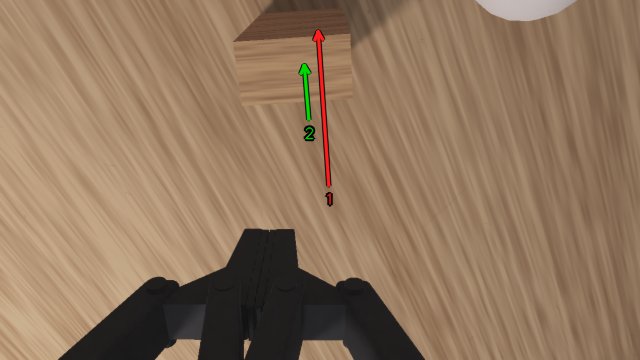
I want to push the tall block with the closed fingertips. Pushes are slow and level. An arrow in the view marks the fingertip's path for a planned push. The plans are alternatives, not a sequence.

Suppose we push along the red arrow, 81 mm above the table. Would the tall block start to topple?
Yes.

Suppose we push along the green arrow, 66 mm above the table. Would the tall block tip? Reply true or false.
true
